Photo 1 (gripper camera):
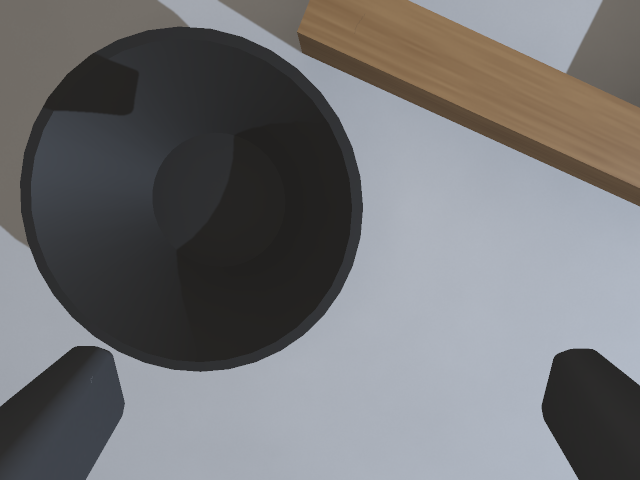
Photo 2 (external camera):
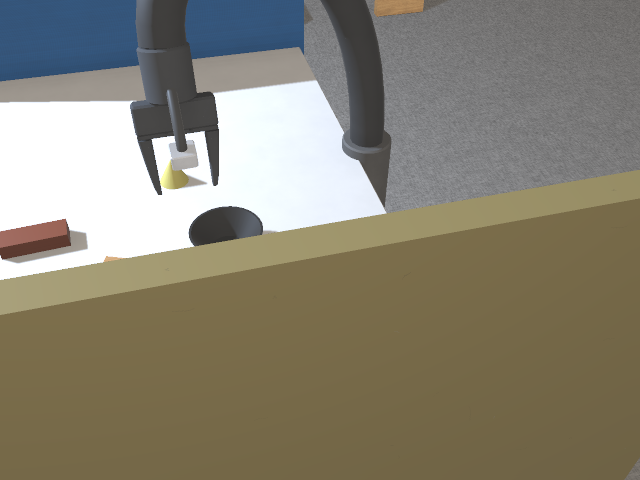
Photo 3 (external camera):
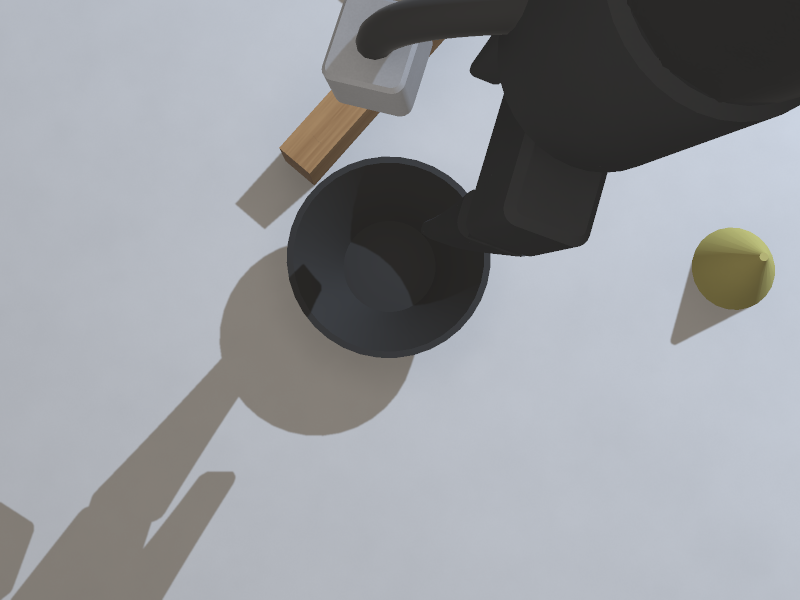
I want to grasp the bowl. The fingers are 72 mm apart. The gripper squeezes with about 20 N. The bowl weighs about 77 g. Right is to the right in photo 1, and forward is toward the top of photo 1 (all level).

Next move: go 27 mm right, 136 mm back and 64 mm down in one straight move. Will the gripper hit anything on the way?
No
